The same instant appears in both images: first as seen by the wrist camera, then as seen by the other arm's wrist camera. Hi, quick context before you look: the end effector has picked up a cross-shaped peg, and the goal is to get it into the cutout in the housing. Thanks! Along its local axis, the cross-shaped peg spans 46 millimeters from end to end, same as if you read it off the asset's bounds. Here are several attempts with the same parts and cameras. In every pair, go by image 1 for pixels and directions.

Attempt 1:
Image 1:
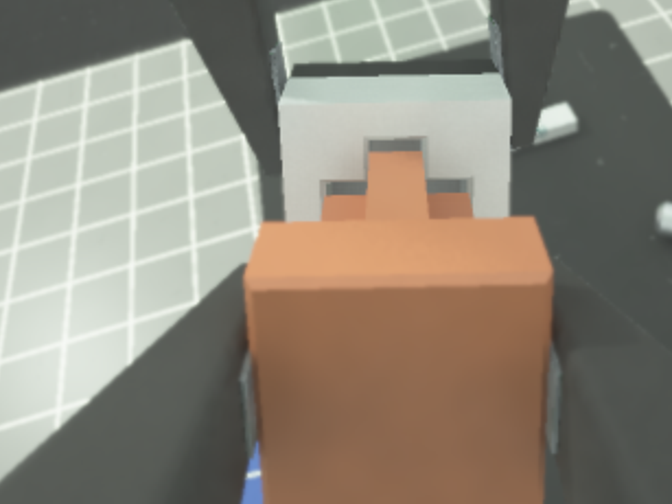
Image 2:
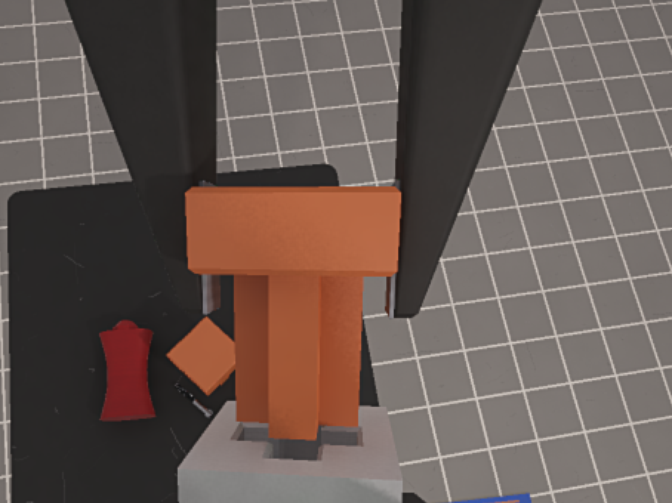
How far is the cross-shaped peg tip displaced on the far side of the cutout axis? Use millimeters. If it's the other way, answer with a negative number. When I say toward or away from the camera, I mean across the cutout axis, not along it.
0.0

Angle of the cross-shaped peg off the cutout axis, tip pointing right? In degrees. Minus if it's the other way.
0.0

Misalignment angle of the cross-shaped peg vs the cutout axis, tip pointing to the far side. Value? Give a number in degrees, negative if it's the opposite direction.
0.0

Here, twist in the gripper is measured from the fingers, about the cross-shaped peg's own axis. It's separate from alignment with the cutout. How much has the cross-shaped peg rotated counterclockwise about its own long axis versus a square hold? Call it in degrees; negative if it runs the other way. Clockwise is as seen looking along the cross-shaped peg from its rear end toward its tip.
0.0

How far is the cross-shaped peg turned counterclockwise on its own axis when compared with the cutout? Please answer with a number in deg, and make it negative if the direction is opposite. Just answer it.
0.0

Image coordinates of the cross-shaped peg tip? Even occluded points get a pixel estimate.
x=397, y=217

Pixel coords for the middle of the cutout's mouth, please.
x=396, y=207

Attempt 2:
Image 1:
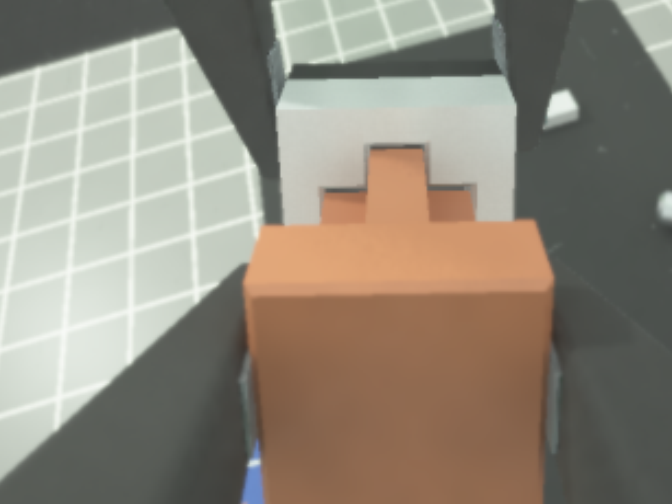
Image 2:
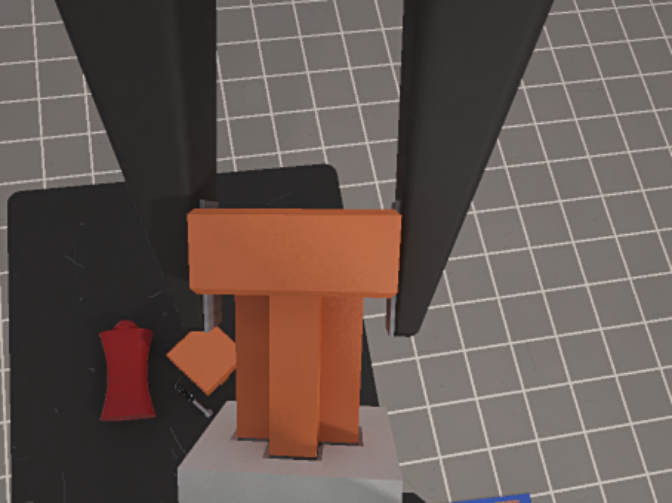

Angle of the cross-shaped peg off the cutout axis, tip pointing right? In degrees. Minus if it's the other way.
0.1

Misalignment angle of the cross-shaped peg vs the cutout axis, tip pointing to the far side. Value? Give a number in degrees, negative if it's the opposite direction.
0.0

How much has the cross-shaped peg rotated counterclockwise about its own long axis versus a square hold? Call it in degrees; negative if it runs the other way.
0.0

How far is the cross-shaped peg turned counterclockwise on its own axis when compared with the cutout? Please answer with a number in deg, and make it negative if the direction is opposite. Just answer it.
0.0

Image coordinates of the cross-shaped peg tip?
x=397, y=214

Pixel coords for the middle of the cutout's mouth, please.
x=398, y=214
